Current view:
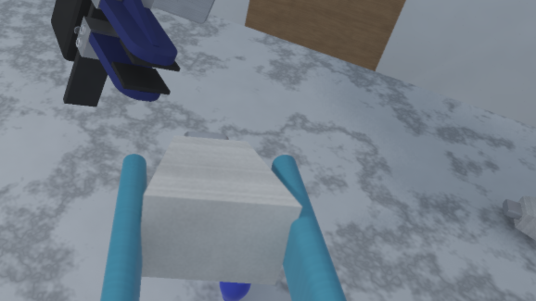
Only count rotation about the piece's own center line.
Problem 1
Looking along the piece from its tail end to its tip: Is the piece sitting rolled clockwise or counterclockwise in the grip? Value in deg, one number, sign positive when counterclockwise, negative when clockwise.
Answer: -5.4
